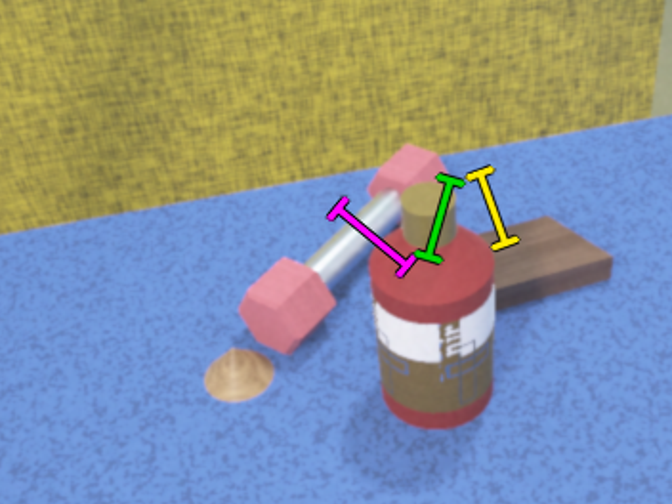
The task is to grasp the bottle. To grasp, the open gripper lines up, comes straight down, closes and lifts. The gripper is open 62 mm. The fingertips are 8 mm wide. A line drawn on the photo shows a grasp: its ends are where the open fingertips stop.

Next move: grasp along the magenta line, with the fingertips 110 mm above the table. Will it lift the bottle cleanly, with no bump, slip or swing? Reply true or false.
false
